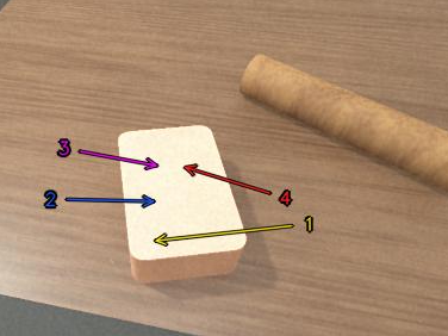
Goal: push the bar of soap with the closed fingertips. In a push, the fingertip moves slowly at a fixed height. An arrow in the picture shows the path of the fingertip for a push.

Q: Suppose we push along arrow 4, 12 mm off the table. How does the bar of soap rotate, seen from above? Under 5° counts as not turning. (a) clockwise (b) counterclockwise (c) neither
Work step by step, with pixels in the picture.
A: The push goes from [269, 193] to [185, 167].
In the picture, it goes mostly left.
The center of mass is at [174, 197].
The push's line passes above the center of mass.
Pushing left, above the center of mass, turns it counterclockwise.
Answer: b
